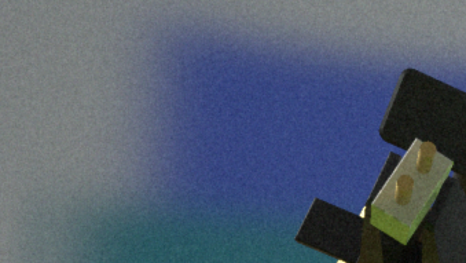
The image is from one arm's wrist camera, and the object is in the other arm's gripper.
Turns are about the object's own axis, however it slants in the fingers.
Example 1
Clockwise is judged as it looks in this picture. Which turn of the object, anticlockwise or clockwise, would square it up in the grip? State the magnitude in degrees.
Anticlockwise, 8°
